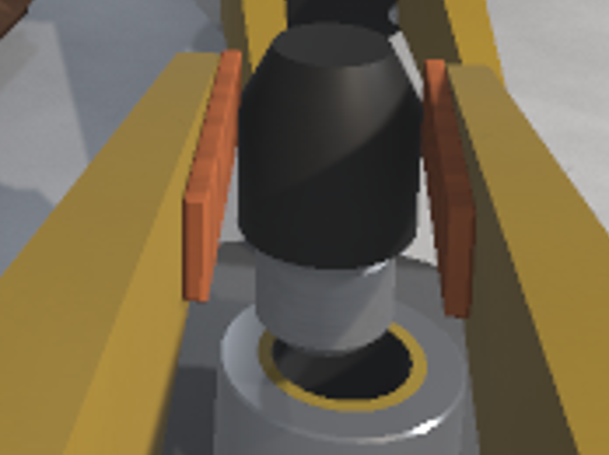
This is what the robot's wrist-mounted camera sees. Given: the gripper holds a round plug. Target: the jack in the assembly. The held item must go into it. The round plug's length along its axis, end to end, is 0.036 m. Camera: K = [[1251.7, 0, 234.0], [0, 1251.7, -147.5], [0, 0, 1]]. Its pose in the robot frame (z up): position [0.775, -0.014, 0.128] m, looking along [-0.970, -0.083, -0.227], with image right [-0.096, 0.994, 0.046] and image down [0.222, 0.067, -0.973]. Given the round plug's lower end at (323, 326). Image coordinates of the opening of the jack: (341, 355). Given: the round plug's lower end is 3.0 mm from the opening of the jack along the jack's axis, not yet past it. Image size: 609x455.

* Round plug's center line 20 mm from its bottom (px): (328, 174)
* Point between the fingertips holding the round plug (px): (330, 95)
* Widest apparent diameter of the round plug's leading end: 96 px
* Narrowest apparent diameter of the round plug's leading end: 56 px
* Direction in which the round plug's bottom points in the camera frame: [-0.01, 0.98, 0.22]
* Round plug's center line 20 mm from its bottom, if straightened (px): (333, 175)
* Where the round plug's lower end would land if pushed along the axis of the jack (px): (321, 348)
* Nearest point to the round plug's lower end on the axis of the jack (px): (343, 333)
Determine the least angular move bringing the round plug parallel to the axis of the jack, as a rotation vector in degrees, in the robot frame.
[-2, 0, 0]
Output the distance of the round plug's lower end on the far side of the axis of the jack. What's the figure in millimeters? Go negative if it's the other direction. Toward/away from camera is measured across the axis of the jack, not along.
+1
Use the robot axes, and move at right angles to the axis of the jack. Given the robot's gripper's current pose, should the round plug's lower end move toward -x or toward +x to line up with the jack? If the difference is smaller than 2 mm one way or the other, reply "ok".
ok
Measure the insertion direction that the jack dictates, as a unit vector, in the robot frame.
[0.00, 0.00, -1.00]
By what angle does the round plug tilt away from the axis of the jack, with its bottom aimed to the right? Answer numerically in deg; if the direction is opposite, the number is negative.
+2
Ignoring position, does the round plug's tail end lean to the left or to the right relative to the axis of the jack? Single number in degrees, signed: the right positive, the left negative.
-2
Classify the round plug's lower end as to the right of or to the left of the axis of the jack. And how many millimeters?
2 mm left
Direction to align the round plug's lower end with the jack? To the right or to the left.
Right
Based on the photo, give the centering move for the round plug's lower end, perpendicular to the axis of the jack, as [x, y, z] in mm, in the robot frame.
[1.0, 2.4, 0.0]
